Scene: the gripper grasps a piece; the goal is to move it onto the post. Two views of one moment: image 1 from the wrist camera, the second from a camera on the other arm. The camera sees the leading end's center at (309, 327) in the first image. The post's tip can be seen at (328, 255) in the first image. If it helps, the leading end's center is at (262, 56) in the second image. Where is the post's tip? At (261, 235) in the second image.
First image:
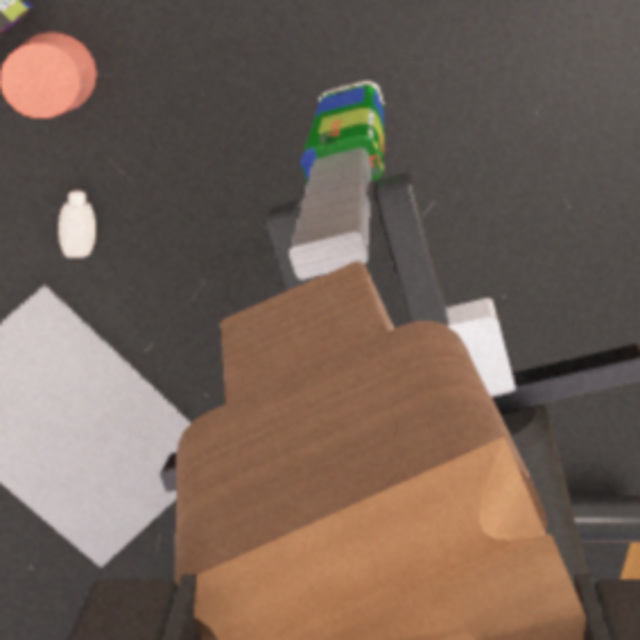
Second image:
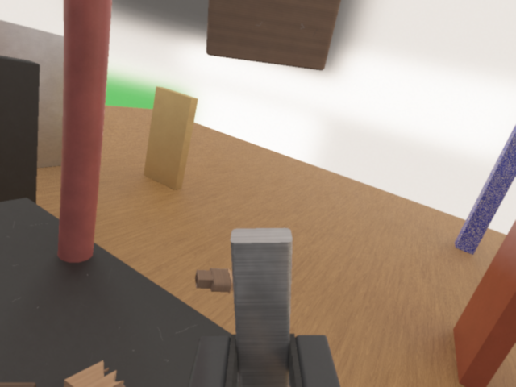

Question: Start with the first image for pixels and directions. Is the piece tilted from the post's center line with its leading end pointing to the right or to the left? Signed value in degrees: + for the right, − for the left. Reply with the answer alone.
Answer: -13

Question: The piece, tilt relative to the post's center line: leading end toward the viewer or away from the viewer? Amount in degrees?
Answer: 6 degrees toward

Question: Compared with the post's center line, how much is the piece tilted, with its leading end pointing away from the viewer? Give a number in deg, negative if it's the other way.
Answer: -6

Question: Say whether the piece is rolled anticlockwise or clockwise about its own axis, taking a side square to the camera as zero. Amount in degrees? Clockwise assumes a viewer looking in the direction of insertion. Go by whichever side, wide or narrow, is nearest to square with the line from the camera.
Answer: 12 degrees anticlockwise

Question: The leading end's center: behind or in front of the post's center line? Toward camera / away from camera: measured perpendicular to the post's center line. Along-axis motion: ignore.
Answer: In front

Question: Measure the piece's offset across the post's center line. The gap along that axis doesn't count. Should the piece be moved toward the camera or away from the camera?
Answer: away from the camera

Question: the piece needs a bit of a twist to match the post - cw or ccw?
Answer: cw

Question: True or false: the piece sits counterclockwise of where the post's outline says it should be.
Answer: True.

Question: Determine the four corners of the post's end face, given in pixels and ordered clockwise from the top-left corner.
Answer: (287, 248), (359, 230), (369, 262), (297, 280)

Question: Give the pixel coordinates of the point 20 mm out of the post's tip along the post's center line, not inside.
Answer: (321, 301)

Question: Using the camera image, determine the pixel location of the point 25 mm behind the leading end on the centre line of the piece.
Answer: (335, 443)

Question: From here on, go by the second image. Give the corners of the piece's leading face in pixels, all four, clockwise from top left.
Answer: (207, 43), (306, 56), (325, 71), (205, 55)

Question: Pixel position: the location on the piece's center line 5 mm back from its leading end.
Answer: (266, 28)

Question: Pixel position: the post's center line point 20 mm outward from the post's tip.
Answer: (260, 152)

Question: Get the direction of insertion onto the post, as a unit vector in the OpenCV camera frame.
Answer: [0.02, 0.93, 0.37]

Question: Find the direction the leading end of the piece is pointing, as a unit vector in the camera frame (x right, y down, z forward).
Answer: [-0.14, 0.84, 0.53]

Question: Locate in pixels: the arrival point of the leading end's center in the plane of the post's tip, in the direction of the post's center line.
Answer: (264, 226)

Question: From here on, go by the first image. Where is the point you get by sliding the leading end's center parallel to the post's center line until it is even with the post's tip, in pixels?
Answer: (326, 232)

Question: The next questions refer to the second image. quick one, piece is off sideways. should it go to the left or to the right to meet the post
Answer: to the left

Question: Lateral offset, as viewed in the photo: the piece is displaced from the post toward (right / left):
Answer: Right

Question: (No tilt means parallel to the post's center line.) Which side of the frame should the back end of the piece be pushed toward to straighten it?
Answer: Left

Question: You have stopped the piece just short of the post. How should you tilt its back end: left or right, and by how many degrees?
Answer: Left, 9°
